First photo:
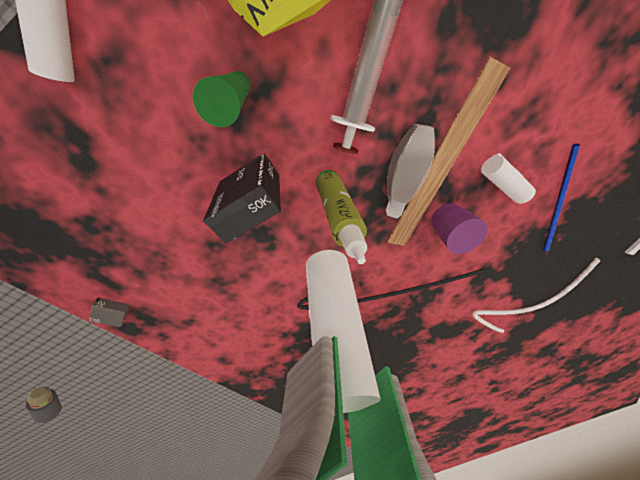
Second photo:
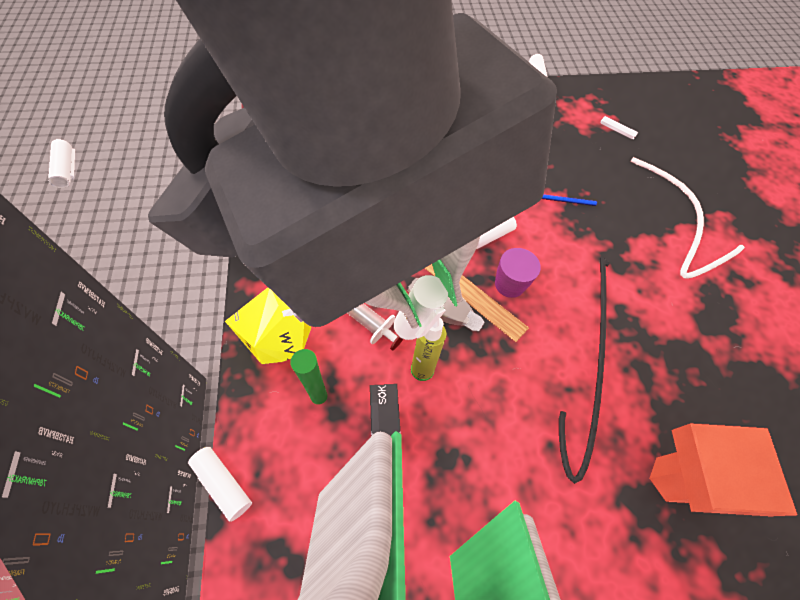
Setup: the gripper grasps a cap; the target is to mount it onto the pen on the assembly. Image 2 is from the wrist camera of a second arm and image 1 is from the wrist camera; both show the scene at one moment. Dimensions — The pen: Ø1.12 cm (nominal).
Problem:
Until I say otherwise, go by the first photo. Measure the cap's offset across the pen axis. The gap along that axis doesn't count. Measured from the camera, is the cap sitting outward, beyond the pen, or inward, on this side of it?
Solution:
Inward

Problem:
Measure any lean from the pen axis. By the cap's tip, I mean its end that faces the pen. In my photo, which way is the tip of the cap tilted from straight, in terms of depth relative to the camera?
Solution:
Toward the camera

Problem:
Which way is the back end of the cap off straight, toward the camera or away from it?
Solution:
Away from the camera, by 9°.

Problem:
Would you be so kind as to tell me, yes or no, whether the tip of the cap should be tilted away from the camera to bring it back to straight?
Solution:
Yes

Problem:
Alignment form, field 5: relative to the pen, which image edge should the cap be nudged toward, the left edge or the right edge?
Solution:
Right edge

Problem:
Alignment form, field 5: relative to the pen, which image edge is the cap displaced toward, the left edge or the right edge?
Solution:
Left edge

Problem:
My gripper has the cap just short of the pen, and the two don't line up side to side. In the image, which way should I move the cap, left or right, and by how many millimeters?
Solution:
Right, 14 mm

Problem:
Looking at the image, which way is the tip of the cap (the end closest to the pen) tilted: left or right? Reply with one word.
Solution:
right

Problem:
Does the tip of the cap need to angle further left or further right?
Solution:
Further left
